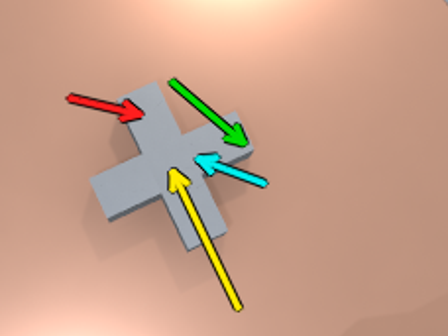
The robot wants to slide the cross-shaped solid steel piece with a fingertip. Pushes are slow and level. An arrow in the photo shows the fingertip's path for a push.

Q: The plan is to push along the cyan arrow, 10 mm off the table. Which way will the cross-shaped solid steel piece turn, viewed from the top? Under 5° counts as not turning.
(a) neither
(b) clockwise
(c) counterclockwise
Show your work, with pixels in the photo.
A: The push goes from (264, 183) to (199, 159).
In the photo, it goes mostly left.
The center of mass is at (171, 167).
The push's line passes above the center of mass.
Pushing left, above the center of mass, turns it counterclockwise.
Answer: c
